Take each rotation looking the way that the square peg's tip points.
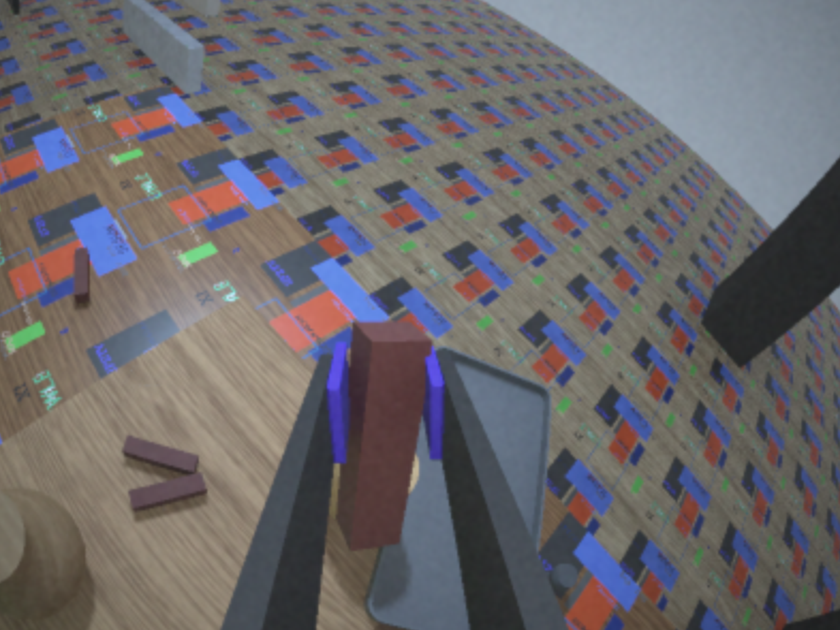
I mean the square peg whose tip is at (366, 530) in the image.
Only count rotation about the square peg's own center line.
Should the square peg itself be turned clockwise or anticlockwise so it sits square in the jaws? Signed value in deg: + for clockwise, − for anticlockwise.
+20
